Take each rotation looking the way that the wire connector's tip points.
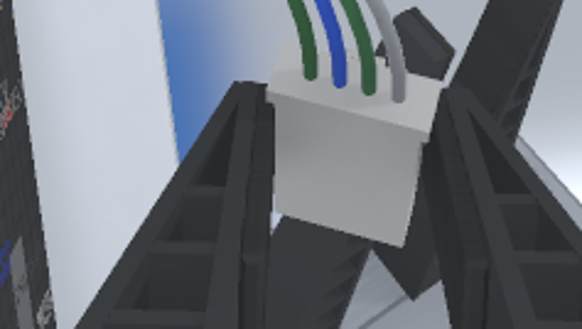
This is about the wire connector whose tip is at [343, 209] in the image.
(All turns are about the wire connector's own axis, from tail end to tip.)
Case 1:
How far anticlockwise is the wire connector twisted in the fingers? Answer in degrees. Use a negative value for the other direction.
-15
